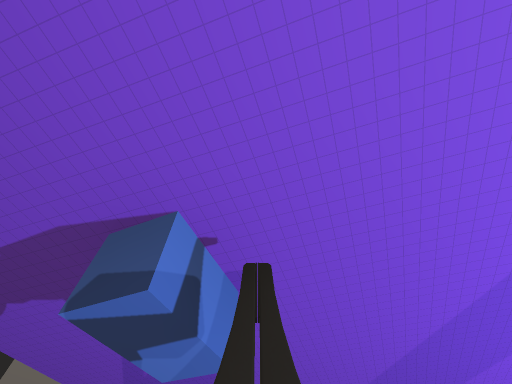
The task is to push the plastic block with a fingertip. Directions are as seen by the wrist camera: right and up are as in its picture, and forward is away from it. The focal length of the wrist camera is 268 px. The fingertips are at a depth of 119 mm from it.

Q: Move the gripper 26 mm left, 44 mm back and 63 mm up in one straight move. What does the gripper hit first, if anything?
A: Nothing
